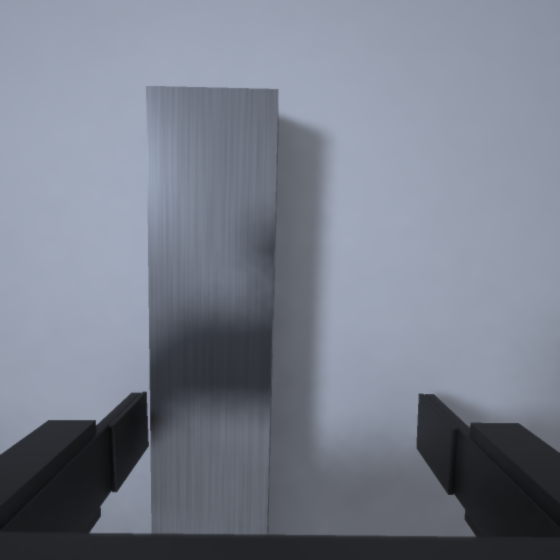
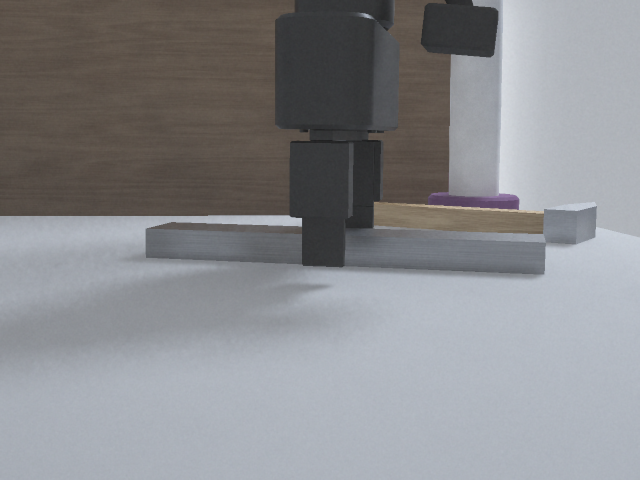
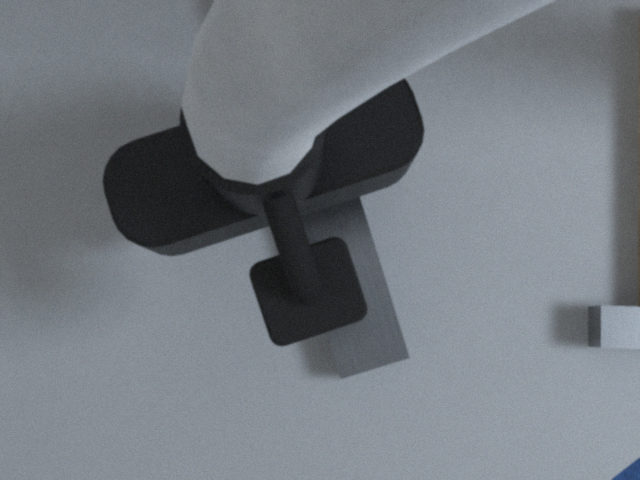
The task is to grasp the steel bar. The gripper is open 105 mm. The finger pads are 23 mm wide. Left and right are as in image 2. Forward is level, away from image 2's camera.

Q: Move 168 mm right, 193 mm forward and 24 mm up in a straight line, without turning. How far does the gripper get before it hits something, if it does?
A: About 66 mm
